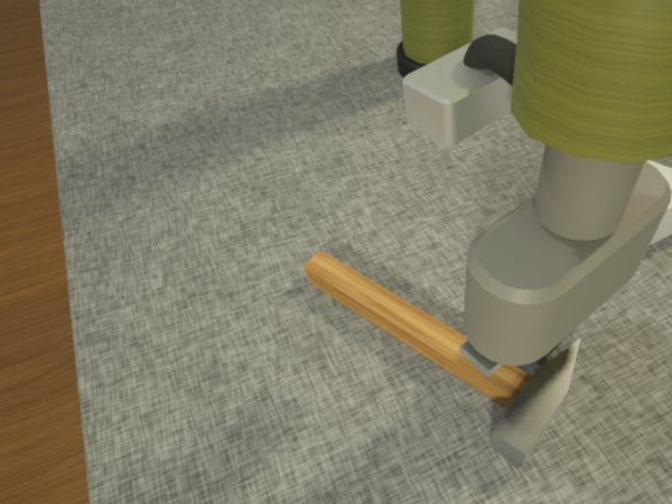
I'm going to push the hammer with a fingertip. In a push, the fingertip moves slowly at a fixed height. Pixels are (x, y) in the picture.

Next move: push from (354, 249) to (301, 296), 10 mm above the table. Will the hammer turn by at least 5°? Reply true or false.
true
